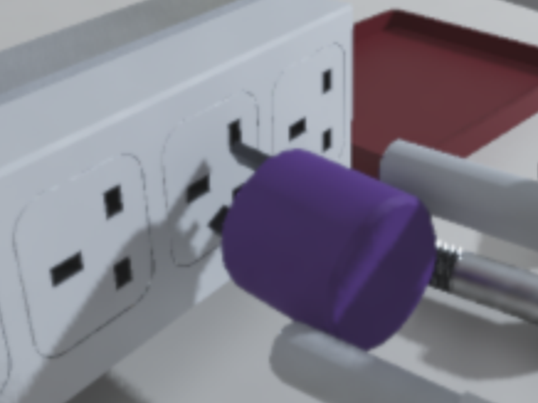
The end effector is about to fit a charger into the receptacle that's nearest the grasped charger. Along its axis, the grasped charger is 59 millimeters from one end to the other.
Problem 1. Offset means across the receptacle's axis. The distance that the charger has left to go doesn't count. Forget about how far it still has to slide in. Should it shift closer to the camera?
Yes
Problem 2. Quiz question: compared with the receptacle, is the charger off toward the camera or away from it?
Away from it
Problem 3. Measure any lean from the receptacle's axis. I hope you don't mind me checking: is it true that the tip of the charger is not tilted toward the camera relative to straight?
Yes
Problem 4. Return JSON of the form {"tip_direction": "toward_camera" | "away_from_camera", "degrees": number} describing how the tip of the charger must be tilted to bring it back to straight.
{"tip_direction": "toward_camera", "degrees": 7.2}
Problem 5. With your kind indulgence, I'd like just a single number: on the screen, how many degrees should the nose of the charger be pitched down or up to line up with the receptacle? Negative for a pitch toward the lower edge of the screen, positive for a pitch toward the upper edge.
-5.0°
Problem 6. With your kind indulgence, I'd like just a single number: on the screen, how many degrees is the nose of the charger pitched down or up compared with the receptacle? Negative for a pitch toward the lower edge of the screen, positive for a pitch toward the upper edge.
+5.0°
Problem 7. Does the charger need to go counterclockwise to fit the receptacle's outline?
No
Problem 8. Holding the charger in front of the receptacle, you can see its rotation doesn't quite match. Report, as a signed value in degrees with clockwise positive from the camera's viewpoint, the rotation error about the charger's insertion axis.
-31.2 degrees
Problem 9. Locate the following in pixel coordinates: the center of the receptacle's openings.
(215, 179)
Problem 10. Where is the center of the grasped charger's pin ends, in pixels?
(232, 197)
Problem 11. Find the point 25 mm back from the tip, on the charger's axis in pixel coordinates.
(293, 229)
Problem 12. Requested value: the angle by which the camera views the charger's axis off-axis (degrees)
47.9
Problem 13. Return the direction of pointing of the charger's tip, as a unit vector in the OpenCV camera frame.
[-0.73, -0.32, 0.60]
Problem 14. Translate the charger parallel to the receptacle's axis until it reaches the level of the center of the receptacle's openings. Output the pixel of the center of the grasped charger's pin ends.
(216, 191)
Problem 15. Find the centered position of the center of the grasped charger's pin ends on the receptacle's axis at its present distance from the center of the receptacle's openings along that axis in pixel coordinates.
(231, 184)
